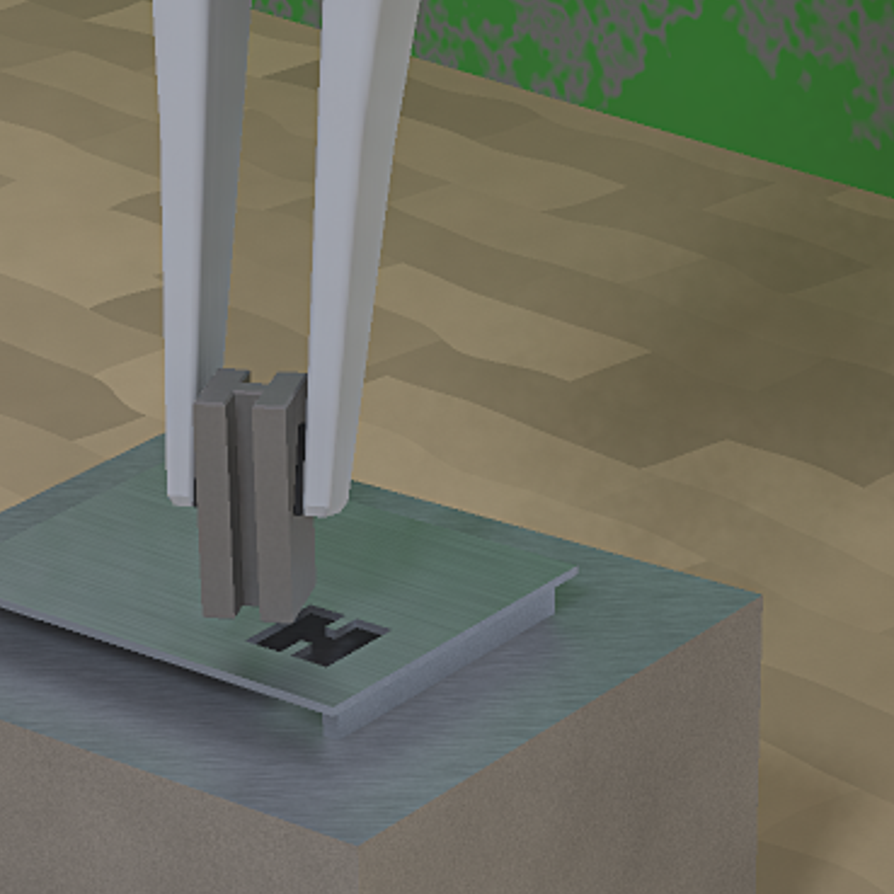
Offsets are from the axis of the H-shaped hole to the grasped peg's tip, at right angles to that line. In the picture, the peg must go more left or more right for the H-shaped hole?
More right

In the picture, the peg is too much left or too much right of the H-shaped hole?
Too much left

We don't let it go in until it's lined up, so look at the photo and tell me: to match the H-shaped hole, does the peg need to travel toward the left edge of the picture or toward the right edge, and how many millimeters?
Toward the right edge, 9.0 mm

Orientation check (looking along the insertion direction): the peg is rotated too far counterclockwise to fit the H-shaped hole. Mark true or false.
True
